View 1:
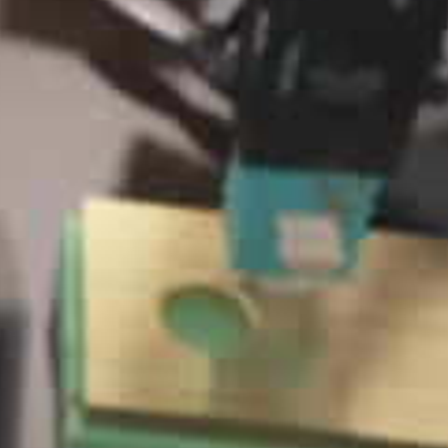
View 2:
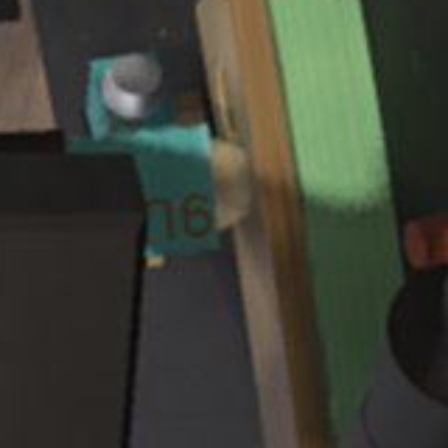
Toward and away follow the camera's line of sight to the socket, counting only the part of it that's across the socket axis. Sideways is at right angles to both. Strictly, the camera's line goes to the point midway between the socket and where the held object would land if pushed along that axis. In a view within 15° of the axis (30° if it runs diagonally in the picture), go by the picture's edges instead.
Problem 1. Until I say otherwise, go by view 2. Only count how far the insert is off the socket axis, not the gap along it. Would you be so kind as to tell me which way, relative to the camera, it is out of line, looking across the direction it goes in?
Toward the camera
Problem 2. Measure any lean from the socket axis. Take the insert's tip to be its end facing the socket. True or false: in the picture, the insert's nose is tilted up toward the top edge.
False
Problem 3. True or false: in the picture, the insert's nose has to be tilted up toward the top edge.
True
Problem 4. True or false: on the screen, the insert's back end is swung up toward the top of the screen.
True
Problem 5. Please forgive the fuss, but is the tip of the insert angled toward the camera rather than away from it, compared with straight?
No
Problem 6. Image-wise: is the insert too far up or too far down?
Too far down
